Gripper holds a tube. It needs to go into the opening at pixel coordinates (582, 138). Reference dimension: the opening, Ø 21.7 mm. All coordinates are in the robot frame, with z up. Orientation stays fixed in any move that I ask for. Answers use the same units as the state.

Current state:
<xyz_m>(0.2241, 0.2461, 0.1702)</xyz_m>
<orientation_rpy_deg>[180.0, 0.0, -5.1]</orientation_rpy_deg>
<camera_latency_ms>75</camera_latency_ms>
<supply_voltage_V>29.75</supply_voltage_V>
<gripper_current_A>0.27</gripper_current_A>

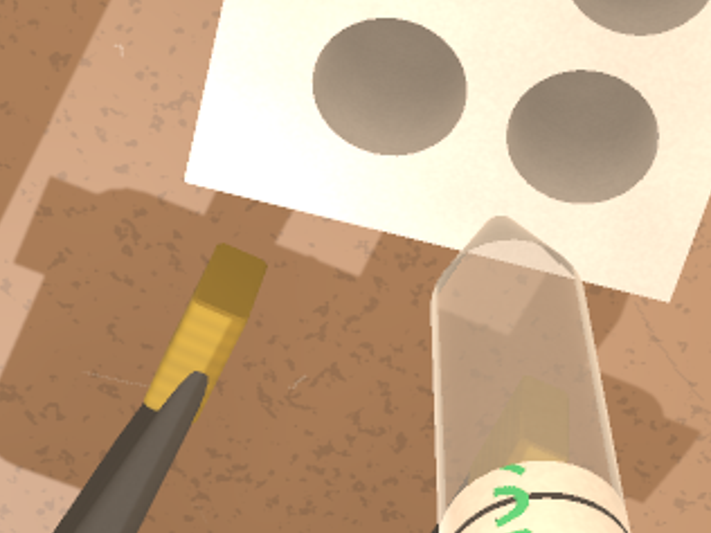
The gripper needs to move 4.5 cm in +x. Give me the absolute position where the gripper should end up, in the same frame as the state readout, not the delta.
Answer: (0.2691, 0.2461, 0.1702)
